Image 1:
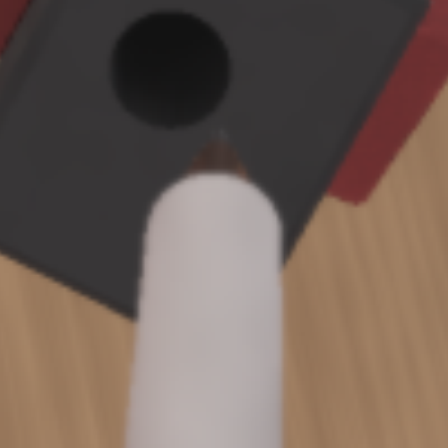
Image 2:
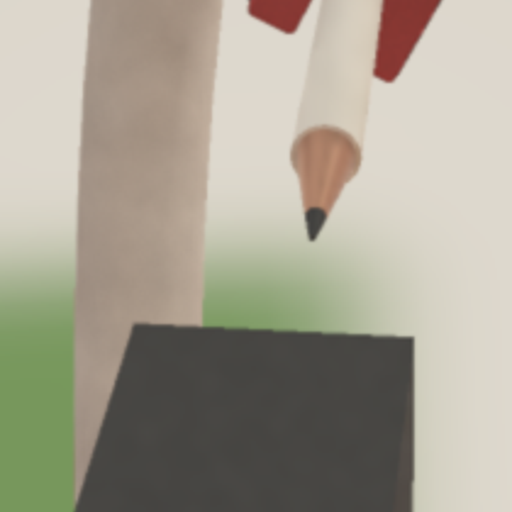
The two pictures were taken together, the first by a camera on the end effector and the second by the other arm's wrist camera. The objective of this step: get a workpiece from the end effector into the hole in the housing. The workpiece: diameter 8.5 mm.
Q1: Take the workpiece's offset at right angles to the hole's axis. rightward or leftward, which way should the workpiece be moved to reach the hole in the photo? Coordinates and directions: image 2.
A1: rightward
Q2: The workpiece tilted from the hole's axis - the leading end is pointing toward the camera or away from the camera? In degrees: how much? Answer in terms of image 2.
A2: 6.0 degrees toward
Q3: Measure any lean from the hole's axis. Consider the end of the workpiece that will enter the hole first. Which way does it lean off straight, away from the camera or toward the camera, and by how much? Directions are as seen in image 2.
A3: Toward the camera, 6.0°
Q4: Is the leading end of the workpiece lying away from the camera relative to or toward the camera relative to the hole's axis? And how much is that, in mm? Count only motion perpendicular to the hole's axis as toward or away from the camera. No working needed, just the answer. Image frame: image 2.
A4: 2.9 mm toward
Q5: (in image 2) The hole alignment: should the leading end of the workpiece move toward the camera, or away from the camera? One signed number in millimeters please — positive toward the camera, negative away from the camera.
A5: -2.9
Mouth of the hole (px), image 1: [170, 70]
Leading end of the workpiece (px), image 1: [218, 134]
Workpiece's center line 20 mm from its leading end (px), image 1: [213, 245]
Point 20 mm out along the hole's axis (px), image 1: [163, 134]
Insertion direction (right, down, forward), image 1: [-0.02, -0.26, 0.97]
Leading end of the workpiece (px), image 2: [312, 238]
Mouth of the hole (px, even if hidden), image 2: [306, 431]
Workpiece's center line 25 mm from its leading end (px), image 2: [330, 131]
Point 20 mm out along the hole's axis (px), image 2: [329, 303]
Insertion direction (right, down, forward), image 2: [-0.15, 0.68, -0.71]
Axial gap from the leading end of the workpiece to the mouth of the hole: 27.0 mm
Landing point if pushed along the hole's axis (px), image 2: [277, 404]
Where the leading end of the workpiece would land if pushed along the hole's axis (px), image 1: [221, 47]
